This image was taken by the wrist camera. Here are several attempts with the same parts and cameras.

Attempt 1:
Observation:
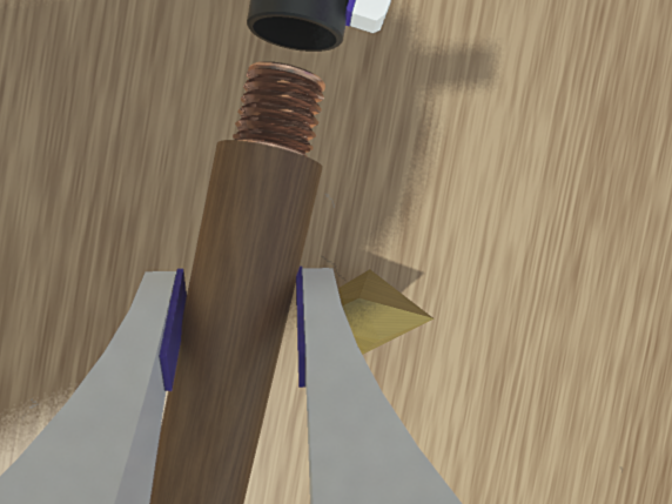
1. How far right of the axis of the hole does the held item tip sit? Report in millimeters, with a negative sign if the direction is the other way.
-0.2
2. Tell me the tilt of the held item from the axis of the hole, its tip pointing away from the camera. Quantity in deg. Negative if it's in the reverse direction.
0
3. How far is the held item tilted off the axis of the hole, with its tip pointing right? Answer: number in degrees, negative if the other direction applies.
3
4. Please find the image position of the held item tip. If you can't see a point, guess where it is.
(287, 76)

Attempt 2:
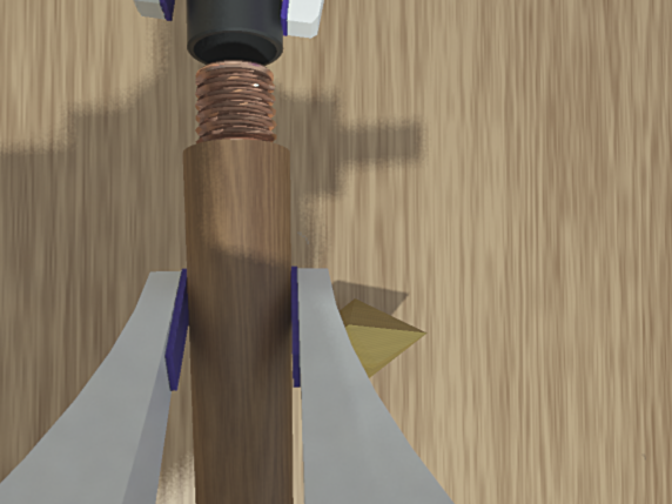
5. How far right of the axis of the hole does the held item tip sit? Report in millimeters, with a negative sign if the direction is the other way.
-0.1
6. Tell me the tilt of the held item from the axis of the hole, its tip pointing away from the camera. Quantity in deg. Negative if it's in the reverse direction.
-2
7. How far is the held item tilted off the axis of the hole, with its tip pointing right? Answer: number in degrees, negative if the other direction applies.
-1
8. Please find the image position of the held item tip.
(235, 74)

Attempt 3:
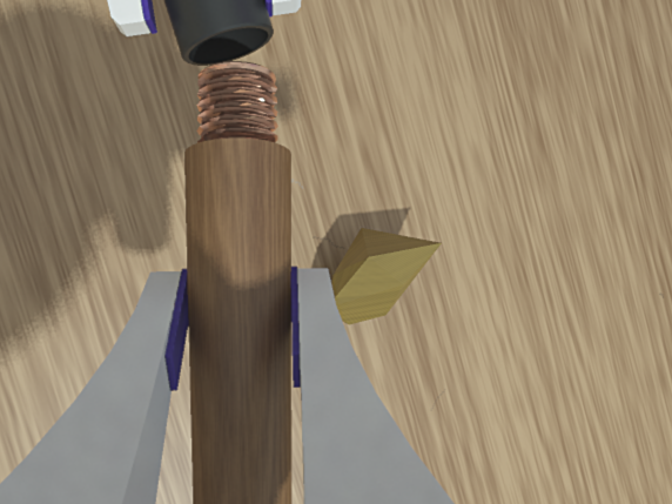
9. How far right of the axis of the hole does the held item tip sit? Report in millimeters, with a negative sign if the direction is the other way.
-0.2
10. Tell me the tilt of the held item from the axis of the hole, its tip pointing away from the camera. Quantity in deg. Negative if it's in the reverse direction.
7
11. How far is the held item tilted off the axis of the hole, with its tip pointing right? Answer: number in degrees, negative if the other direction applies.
16
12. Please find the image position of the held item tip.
(237, 76)

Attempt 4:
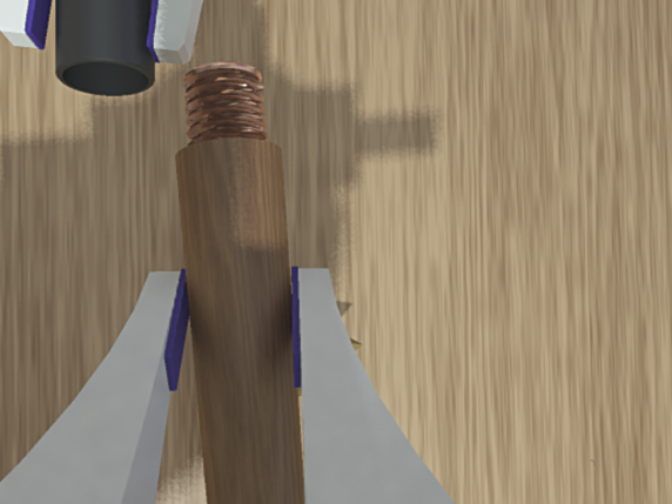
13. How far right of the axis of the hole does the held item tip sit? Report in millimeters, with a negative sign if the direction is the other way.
22.8
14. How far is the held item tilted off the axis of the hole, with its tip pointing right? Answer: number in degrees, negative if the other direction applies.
-3
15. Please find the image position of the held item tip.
(222, 76)

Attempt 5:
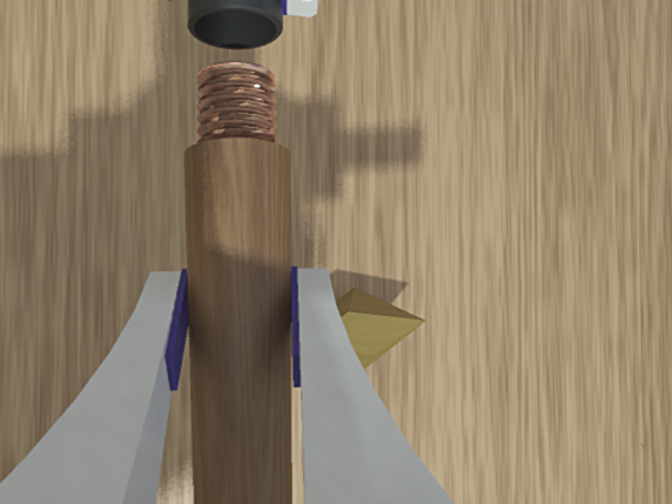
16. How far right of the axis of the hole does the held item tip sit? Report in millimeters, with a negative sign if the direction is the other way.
0.1
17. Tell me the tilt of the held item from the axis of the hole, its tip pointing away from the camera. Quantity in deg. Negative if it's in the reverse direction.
0
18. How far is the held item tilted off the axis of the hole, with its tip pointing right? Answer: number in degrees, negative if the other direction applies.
0
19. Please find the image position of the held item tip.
(236, 76)

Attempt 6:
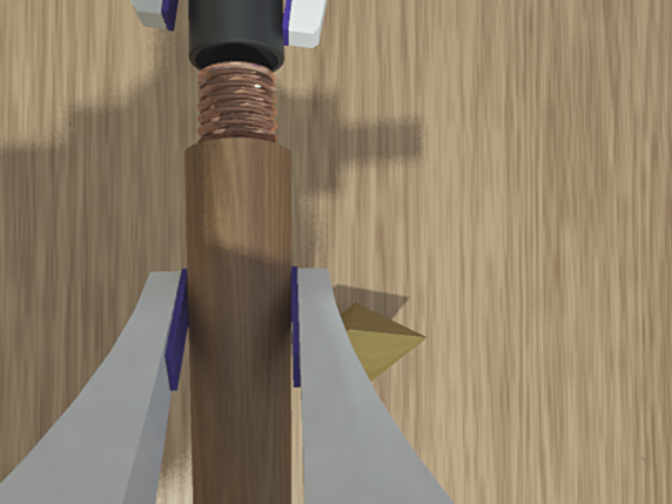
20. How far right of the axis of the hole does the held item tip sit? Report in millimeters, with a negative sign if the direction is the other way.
0.0
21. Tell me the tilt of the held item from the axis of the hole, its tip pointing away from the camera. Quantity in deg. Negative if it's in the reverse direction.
0
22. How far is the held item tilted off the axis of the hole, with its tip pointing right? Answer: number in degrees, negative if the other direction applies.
0
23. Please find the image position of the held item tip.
(237, 76)

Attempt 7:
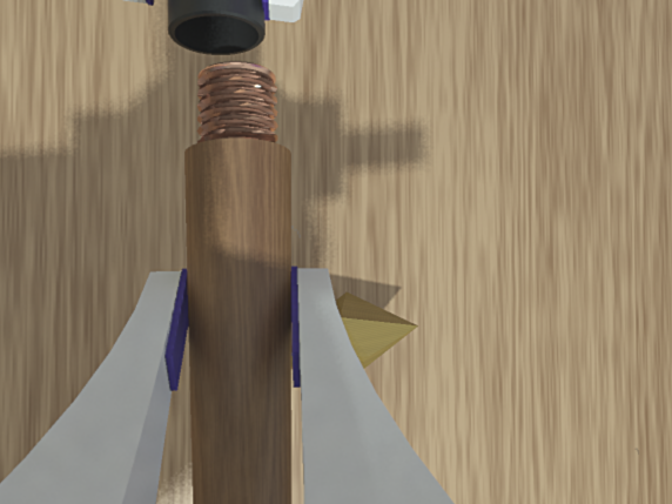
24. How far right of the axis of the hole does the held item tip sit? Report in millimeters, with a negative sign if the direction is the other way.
3.9
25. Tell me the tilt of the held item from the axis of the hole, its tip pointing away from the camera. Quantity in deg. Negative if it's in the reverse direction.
0
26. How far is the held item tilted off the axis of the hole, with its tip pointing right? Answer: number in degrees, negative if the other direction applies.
0
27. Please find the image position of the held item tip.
(237, 76)
